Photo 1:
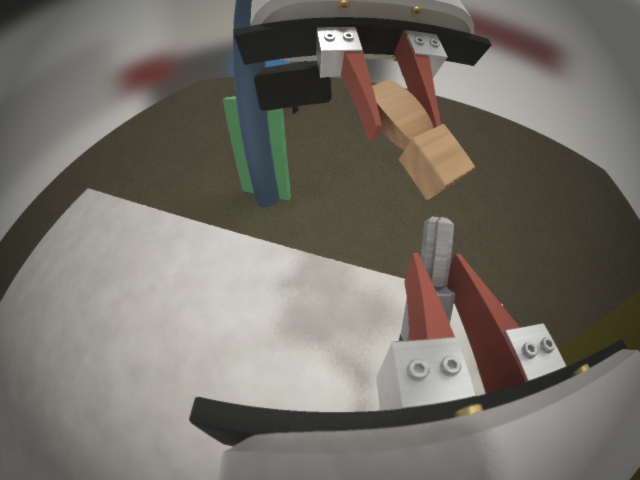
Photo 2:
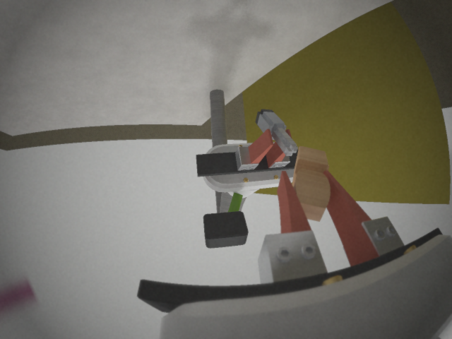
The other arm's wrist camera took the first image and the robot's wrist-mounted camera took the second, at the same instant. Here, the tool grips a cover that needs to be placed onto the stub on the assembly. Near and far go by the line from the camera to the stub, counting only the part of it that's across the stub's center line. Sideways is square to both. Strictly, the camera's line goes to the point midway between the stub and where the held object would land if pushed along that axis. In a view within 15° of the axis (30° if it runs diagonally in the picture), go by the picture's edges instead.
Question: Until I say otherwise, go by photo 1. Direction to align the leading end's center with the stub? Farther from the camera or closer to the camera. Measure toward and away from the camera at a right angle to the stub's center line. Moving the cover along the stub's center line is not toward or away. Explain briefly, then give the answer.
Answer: Photo 1: leading end at (450,184), stub at (439,217)
Photo 2: leading end at (309,161), stub at (292,151)
Let g be the gap along the axis, d the offset away from photo 1's camera, and s the offset to the right in photo 1
s ≈ 3.8 mm
In photo 1 it looks 13.4 mm out along the axis: 1.0 g - 0.06 d = 13.4
In photo 2 it looks 5.7 mm across the axis (right is positive): 0.95 d + 0.3 s = 5.7
Solving: g = 13.7 mm, d = 4.8 mm
Answer: Closer

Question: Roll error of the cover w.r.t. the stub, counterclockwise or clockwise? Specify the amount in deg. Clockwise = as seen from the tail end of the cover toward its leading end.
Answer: Counterclockwise, 8°

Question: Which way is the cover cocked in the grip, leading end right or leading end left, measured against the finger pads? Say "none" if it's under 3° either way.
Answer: Right
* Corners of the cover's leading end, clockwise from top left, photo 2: (299,145), (326,151), (319,175), (294,169)
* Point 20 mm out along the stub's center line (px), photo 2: (306,170)
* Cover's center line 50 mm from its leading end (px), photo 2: (309,210)
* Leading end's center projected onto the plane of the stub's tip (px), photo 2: (299,148)
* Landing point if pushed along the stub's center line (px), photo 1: (449,219)
